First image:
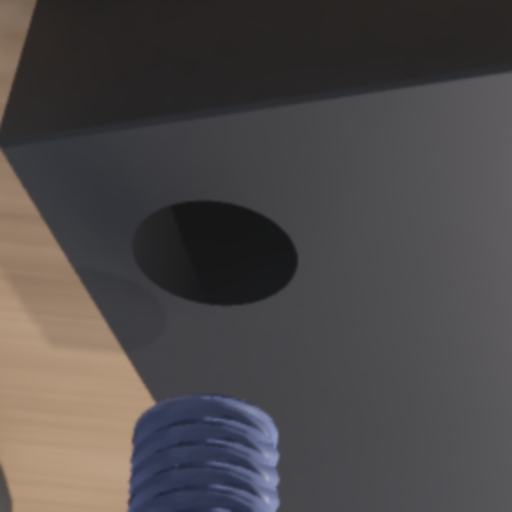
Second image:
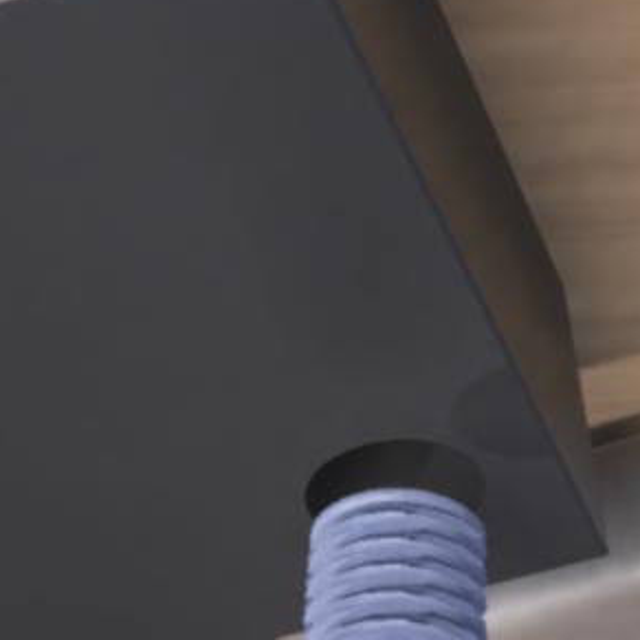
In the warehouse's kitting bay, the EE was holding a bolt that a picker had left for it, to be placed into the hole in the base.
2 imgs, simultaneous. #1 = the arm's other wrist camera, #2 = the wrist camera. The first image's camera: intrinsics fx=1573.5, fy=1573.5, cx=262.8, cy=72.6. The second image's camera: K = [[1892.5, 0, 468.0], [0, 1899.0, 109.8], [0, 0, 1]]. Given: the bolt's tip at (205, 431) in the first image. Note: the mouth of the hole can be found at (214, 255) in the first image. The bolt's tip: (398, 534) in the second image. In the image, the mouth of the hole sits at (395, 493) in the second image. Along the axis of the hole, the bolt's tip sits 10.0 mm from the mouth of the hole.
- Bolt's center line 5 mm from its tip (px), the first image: (203, 486)
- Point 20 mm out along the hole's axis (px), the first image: (182, 475)
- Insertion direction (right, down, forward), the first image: [0.09, -0.70, 0.71]
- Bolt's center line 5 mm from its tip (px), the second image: (396, 602)
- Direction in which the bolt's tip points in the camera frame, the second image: [0.00, -0.70, 0.71]
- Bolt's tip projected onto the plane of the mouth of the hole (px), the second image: (388, 411)
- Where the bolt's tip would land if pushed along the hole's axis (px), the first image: (219, 329)
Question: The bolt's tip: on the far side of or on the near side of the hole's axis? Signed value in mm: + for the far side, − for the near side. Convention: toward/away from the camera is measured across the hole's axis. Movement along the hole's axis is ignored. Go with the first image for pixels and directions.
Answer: 9.9
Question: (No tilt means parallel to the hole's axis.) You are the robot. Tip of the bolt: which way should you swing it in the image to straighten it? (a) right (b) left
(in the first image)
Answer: a
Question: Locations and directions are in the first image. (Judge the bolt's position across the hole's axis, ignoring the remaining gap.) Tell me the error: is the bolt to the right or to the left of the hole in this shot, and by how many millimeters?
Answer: To the right, 1.3 millimeters
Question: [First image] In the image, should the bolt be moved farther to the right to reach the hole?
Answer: No
